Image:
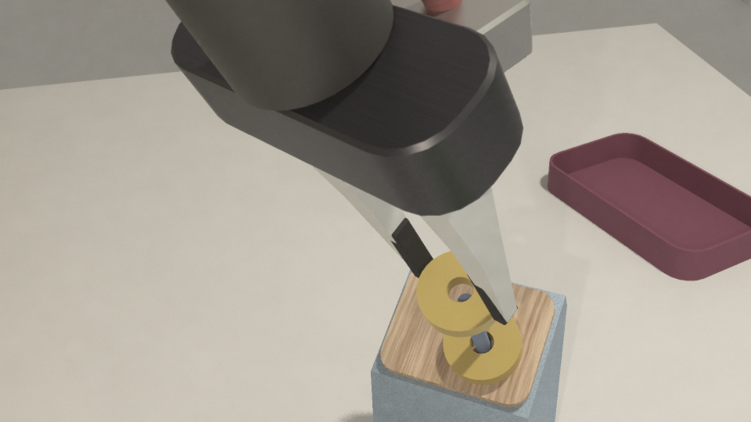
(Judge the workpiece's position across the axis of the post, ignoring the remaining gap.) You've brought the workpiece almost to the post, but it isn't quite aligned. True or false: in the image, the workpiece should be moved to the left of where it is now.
False

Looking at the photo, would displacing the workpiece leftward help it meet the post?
No

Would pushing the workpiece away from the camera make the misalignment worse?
Yes

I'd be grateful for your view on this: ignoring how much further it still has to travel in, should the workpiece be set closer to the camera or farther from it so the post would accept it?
closer
